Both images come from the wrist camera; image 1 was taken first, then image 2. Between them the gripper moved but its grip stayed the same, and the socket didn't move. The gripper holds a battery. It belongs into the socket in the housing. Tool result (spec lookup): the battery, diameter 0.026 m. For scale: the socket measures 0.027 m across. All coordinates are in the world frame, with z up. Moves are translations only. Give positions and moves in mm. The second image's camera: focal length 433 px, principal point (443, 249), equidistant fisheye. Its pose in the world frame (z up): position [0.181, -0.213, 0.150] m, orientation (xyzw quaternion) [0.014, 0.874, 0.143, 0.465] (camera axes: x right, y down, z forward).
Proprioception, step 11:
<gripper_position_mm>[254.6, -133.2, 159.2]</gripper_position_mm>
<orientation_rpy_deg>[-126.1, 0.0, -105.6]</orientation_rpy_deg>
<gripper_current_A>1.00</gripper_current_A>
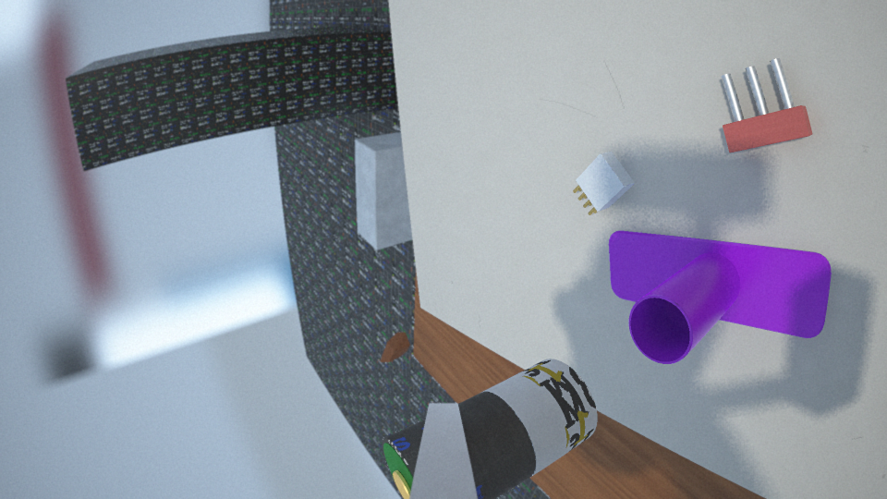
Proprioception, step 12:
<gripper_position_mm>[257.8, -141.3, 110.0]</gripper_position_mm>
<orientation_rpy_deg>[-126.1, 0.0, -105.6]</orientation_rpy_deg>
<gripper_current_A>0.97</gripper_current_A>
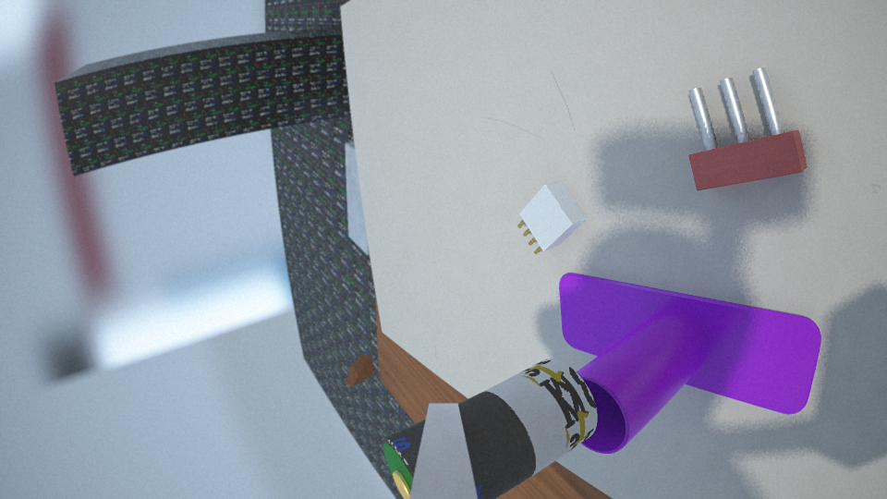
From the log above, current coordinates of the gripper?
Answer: [257.8, -141.3, 110.0]
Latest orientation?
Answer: [-126.1, 0.0, -105.6]
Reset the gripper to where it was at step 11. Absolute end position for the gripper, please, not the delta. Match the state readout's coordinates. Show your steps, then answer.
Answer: Now at [257.8, -141.3, 110.0]
Move by [-3.2, 8.1, 49.2]
x: 257.8 - 3.2 = 254.6
y: -141.3 + 8.1 = -133.2
z: 110.0 + 49.2 = 159.2
So: [254.6, -133.2, 159.2]
